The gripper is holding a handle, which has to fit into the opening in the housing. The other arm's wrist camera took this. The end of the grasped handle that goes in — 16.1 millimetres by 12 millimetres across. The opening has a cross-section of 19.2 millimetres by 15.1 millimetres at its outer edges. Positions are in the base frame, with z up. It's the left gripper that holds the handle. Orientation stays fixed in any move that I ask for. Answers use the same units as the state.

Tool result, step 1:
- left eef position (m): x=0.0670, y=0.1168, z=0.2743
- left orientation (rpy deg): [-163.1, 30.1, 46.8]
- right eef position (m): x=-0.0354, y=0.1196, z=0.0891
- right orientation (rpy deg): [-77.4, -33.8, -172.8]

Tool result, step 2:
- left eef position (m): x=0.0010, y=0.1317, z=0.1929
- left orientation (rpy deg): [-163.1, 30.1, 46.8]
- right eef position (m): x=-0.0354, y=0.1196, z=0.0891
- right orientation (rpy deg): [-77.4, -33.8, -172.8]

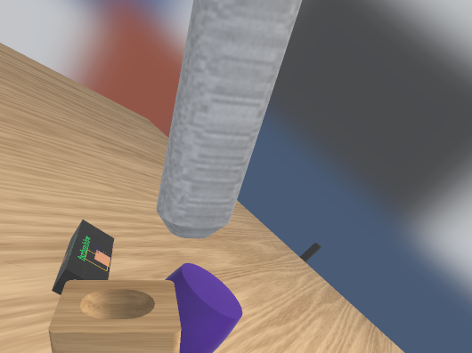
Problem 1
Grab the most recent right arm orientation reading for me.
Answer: [-77.4, -33.8, -172.8]

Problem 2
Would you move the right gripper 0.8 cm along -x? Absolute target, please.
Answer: x=-0.0434, y=0.1196, z=0.0891
